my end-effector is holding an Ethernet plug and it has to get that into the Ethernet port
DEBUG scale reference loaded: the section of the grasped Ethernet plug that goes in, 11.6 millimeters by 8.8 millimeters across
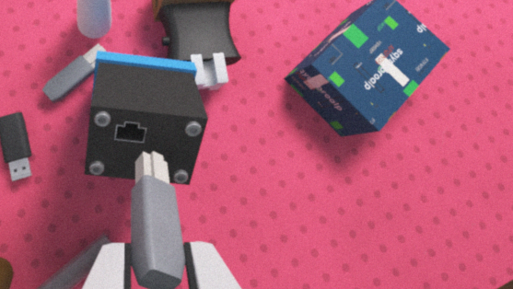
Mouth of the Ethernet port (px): [130, 133]
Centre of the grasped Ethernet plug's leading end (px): [150, 161]
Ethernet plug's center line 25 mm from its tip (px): [154, 210]
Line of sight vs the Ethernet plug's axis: 42°
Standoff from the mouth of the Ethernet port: 8.5 mm
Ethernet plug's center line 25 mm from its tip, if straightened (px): [154, 210]
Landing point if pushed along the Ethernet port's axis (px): [150, 148]

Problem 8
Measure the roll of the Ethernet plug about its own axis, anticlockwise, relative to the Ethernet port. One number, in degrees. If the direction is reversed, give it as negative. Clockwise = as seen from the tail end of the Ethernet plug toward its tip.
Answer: -22

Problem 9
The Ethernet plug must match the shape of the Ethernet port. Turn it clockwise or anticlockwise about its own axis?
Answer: Anticlockwise

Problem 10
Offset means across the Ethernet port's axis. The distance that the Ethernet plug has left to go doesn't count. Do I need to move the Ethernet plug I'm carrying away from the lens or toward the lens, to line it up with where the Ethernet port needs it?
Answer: I need to move it toward the lens.

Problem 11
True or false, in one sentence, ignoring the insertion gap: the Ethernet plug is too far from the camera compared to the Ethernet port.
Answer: True, it is too far from the camera.

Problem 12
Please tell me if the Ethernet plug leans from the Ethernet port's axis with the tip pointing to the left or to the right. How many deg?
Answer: 0°
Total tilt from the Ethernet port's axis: 0°
